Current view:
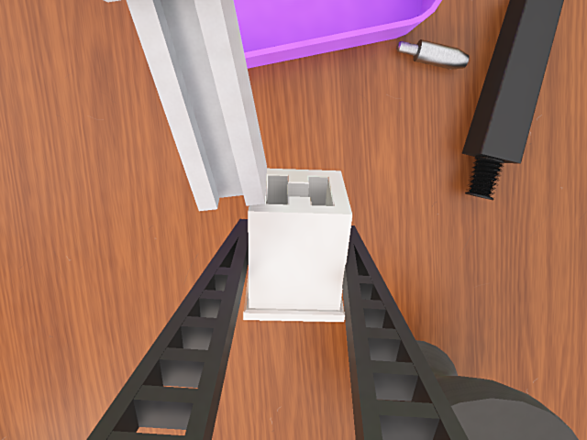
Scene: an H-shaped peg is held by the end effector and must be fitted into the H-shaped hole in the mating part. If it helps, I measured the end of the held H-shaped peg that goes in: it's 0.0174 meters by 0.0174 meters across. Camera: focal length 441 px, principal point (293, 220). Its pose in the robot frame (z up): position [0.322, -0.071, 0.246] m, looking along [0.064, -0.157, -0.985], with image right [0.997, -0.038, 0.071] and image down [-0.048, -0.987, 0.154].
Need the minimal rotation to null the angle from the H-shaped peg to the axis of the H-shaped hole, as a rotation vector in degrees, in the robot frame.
[-8, 5, -10]
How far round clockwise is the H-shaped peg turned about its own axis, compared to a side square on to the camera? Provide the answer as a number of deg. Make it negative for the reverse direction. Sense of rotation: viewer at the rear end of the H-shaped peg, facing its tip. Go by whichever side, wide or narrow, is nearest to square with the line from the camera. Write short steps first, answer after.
Across its tip, its midline runs from (203, 191) to (266, 184)
Square to the camera, that would run from (203, 195) to (265, 180)
So it's rolled about 14° clockwise
Answer: 14
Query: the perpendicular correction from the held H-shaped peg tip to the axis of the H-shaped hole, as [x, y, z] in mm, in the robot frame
[18.4, 1.1, -5.3]
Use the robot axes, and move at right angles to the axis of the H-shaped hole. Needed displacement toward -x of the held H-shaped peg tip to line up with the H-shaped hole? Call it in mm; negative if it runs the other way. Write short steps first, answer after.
Move to the right ≈ 18.2 mm, along [1.00, -0.07, 0.02]
Move away from the viewer ≈ 6.0 mm, along [0.04, 0.38, -0.93]
x: 18.2 × 1.0 + 6.0 × 0.04 = 18.4 mm
Answer: -18.4
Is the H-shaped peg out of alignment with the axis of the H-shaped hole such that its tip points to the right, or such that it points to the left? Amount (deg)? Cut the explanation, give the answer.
10 degrees right
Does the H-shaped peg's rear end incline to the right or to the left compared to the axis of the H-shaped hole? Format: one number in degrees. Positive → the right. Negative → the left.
-10
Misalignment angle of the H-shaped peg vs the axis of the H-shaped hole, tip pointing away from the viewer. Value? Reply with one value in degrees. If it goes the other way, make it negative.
9
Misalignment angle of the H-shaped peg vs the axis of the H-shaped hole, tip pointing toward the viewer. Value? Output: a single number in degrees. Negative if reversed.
-9
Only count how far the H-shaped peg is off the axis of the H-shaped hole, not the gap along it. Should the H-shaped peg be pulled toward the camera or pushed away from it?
pushed
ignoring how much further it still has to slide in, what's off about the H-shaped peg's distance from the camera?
it's too close
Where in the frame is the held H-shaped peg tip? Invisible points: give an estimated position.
(234, 187)
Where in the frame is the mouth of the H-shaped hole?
(298, 189)
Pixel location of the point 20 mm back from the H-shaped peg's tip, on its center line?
(217, 122)
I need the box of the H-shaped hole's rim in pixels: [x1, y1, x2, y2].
[266, 174, 333, 205]
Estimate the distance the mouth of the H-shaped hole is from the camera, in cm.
12.9 cm
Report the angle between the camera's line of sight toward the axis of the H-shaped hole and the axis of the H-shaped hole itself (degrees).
63
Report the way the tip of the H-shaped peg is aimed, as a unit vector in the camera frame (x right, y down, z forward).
[0.13, 0.76, 0.64]
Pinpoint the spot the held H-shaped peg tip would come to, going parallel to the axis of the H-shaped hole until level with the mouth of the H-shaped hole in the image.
(234, 197)
